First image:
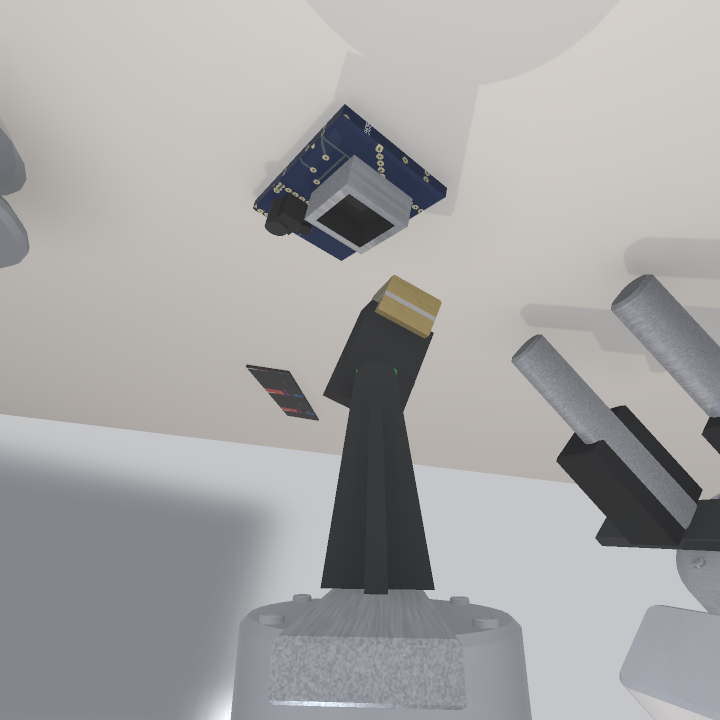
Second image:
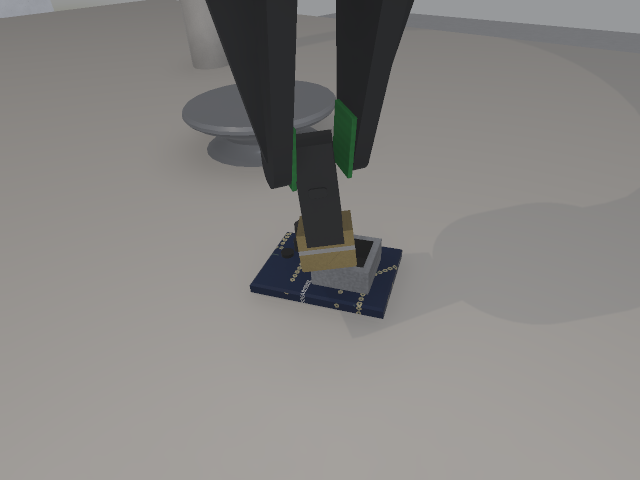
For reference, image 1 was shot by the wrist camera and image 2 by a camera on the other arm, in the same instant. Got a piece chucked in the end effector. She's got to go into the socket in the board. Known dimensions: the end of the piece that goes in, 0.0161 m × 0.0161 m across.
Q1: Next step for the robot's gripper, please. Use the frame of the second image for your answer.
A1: Tilt the piece's tail end 5.2° right and 11.0° to the near side, pivoting on its tip. Twist it 18.8° clockwise, as seen from its tail end. Shift the piece 6 mm right and 21 mm to the far side. Then push it straight in.

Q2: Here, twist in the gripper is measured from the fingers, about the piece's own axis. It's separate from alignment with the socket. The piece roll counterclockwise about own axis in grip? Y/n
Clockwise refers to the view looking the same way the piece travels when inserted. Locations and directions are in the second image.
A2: No
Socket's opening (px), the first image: (354,222)
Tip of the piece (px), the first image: (407,296)
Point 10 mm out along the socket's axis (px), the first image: (348,252)
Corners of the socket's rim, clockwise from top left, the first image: (315,220), (349,193), (395,225), (359,247)
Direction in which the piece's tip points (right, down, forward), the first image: [0.38, -0.87, 0.31]
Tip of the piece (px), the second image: (329,257)
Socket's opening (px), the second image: (347,250)
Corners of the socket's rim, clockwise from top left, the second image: (332,235), (373,241), (363,267), (318,260)
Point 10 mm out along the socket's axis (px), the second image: (346,227)
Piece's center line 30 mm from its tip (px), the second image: (315,162)
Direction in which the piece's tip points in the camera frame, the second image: [0.14, 0.90, 0.40]
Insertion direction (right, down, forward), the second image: [0.05, 0.82, 0.58]
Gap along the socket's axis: 14 mm
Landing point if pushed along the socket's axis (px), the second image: (331,290)
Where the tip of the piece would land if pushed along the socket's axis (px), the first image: (413,258)

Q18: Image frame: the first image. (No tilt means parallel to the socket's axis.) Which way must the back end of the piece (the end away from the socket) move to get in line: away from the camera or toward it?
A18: Toward it

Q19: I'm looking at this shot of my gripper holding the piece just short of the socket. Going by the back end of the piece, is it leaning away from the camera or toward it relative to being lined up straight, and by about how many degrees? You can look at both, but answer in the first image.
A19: Away from the camera, 2.0°
